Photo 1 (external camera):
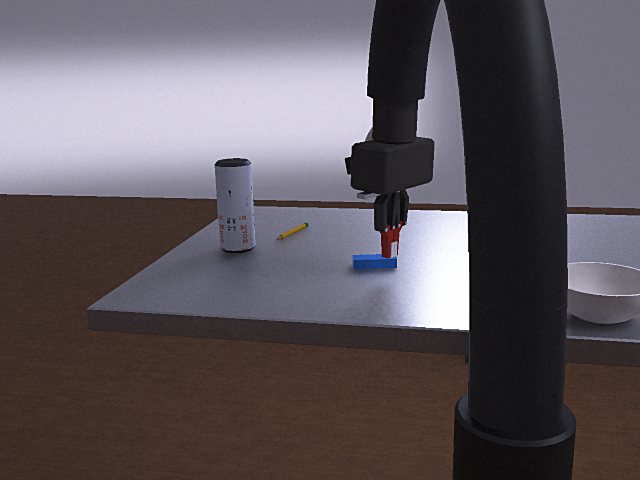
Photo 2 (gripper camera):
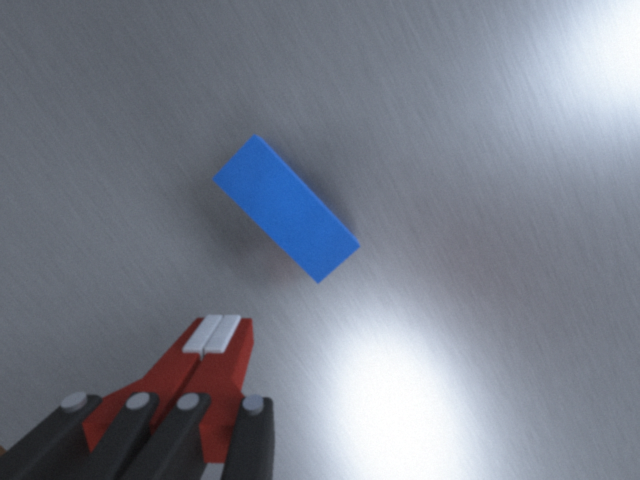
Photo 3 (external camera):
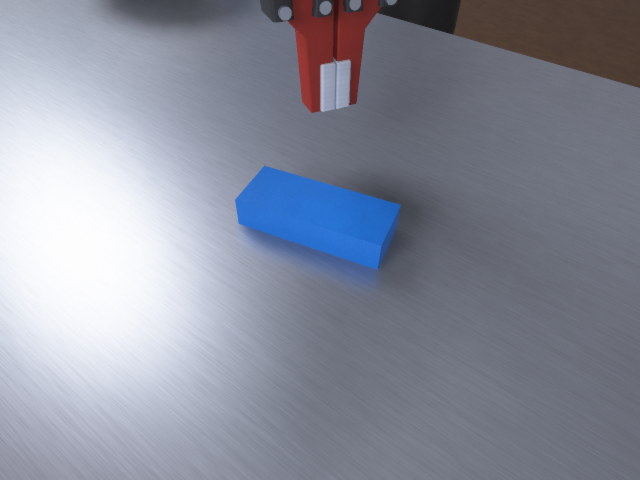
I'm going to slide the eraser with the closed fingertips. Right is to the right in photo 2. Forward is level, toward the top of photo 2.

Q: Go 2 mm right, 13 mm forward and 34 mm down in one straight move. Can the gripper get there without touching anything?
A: No.
